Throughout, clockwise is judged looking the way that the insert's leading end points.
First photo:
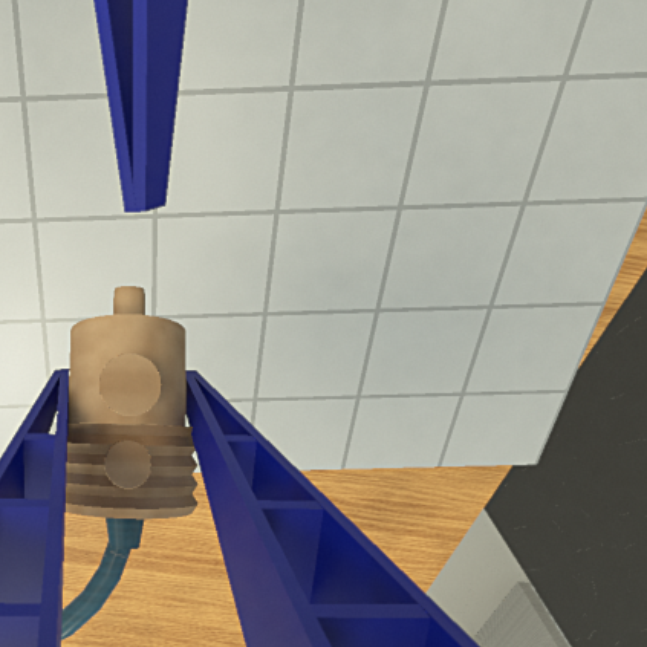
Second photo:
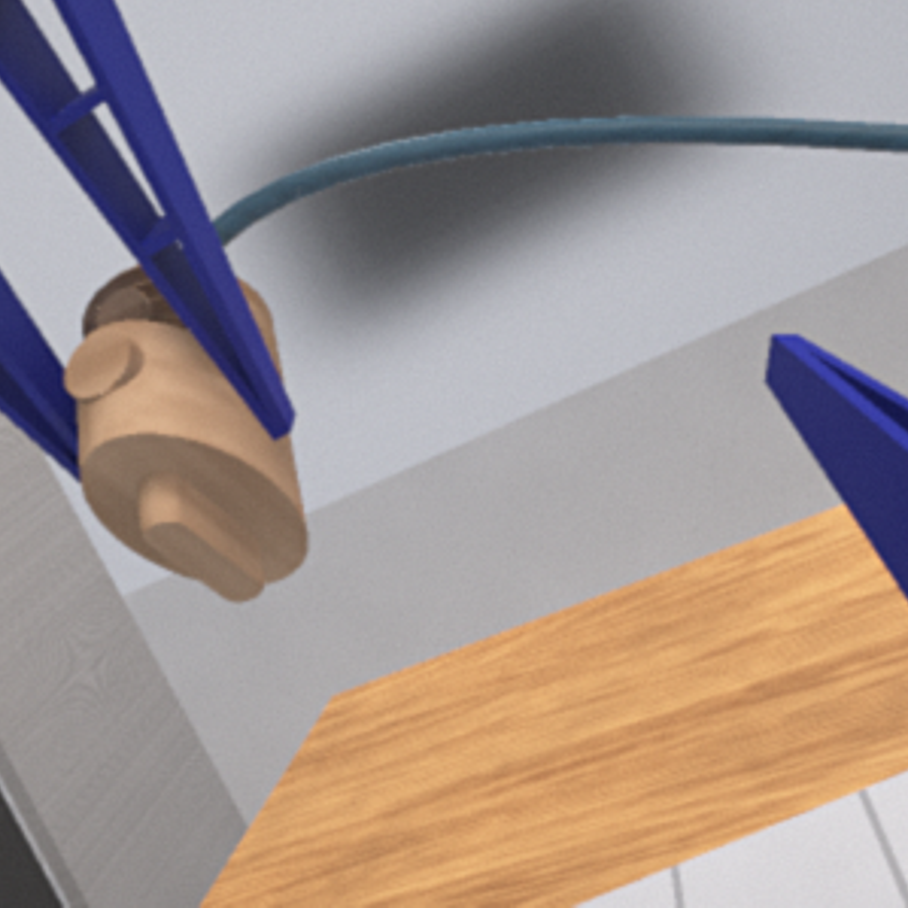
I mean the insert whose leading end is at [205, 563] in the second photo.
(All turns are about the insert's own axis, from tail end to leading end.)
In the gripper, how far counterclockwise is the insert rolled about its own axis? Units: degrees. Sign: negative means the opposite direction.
3

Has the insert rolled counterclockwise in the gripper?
yes
